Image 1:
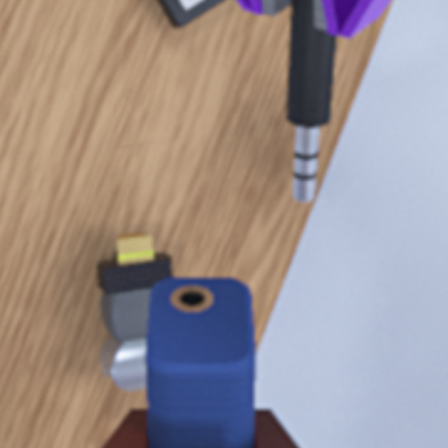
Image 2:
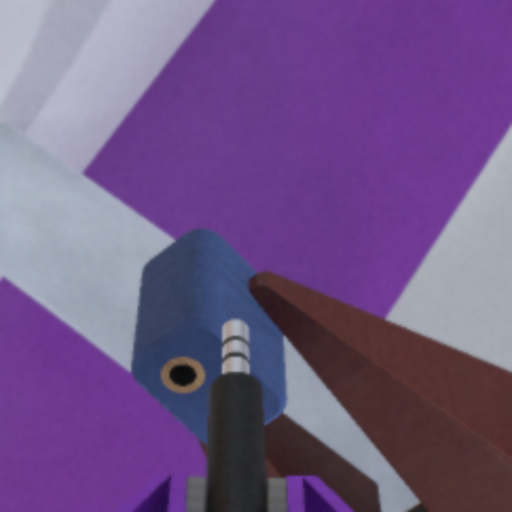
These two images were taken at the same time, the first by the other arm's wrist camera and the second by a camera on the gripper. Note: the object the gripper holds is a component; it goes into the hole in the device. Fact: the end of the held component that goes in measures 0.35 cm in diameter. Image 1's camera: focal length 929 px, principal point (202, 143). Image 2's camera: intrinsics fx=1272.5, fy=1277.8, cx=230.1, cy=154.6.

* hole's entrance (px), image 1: (192, 298)
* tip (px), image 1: (303, 198)
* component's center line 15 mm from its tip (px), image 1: (308, 112)
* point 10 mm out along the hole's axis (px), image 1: (191, 244)
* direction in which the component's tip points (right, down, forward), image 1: [0.00, 0.88, 0.47]
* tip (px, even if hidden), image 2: (235, 328)
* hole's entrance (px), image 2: (182, 375)
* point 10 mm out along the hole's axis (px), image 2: (180, 418)
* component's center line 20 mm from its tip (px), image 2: (236, 424)
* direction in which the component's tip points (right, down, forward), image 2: [0.00, -0.46, 0.89]
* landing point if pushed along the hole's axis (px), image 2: (235, 274)
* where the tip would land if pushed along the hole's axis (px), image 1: (298, 267)

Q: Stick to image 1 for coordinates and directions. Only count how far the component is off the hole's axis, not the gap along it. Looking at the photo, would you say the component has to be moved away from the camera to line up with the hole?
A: No

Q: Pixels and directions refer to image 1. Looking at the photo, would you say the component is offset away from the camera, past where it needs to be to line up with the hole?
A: Yes

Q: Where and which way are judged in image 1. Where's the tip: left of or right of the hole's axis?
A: right

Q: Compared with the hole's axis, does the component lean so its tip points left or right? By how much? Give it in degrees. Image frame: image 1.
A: 0°
